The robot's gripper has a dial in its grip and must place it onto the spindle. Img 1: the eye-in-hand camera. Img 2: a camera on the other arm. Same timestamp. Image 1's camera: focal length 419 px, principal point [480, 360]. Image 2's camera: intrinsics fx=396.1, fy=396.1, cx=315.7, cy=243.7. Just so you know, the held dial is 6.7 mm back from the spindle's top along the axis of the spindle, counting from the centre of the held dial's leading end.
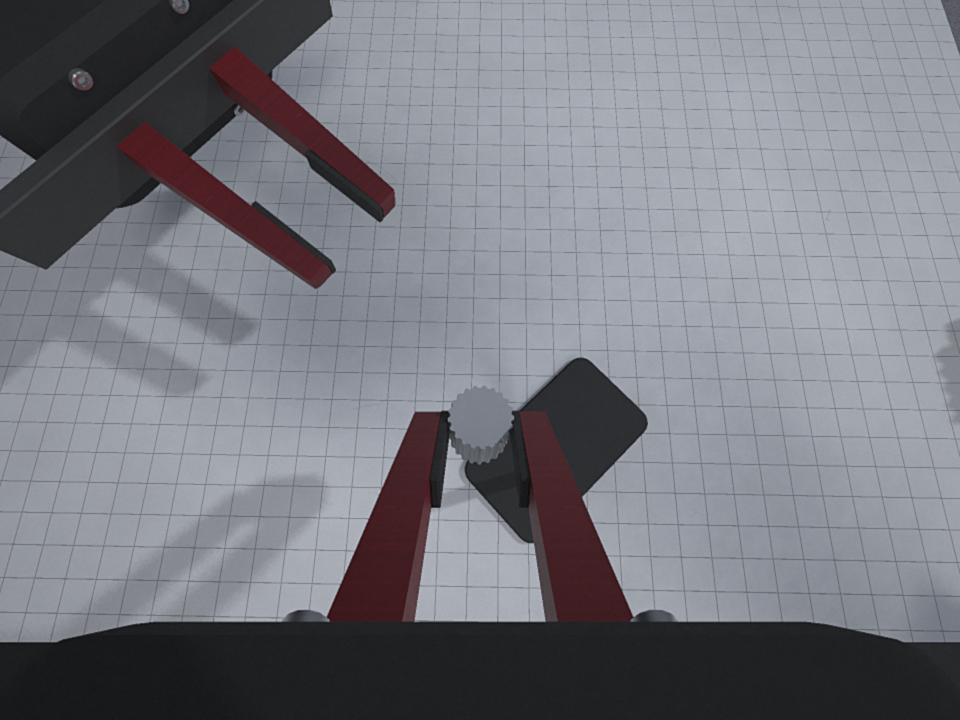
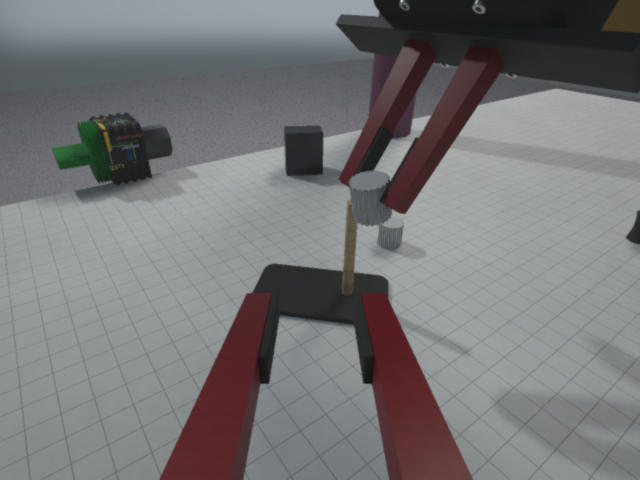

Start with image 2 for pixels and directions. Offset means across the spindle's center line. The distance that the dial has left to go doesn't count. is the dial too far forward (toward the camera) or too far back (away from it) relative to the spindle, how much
too far forward, 26 mm
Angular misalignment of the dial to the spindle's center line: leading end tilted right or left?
right
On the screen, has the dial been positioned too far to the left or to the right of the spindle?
It has been positioned too far to the right.
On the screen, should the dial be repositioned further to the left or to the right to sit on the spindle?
It should be repositioned further to the left.
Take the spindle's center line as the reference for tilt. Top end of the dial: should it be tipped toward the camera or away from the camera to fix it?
away
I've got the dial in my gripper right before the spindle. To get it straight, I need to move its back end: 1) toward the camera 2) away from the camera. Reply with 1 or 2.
2
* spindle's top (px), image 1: [561, 474]
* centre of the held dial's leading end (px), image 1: [478, 435]
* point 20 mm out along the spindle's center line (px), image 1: [575, 475]
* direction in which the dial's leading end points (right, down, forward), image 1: [-0.04, 0.44, 0.90]
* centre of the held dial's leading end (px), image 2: [372, 215]
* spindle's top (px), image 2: [353, 201]
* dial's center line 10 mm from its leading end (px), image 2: [370, 195]
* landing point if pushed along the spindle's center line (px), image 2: [371, 228]
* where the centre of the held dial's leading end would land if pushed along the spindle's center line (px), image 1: [478, 436]
